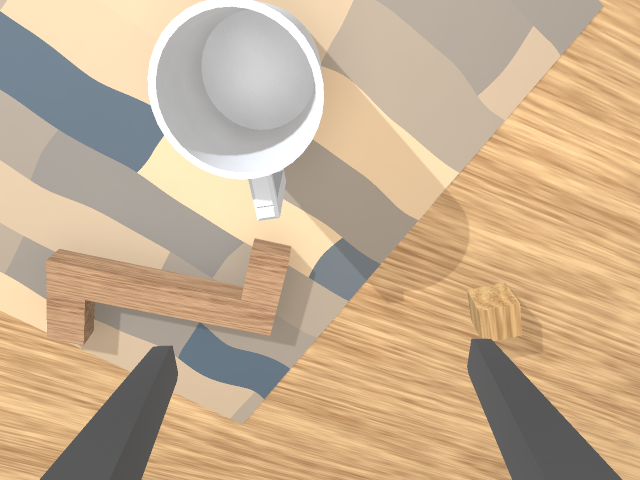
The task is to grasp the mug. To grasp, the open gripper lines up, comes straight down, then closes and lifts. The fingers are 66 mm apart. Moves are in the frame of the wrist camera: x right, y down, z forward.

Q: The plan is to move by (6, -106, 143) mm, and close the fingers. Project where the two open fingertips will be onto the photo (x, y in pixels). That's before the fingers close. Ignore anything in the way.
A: (270, 92) and (393, 89)

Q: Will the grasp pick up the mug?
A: Yes
